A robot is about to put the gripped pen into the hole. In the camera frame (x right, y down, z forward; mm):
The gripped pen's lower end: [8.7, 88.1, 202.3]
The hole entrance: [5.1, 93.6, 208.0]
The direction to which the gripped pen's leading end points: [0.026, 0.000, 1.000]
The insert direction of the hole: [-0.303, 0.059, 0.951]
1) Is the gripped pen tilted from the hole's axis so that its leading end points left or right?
right
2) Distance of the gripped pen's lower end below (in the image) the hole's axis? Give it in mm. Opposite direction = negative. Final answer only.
-5.1
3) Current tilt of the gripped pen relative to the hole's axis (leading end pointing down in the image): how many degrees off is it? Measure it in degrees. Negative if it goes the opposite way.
-4
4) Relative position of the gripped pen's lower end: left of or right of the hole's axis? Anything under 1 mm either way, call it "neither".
right
